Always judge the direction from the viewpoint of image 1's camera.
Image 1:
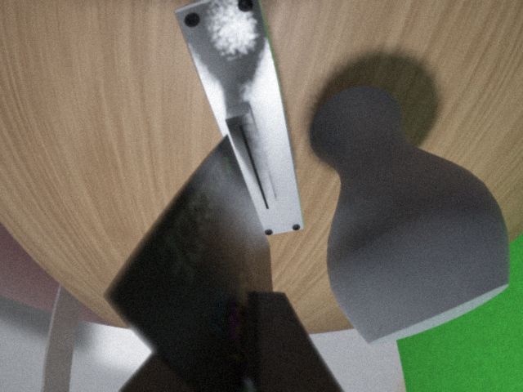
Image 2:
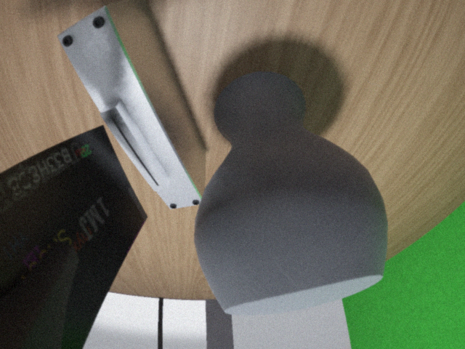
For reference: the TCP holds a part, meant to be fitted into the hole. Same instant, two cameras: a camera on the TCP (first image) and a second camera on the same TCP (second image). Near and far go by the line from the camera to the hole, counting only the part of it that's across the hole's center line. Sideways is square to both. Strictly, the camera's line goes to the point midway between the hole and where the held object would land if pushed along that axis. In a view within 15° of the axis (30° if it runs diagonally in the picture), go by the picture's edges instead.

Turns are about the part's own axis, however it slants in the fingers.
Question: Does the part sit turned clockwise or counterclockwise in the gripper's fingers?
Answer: Counterclockwise
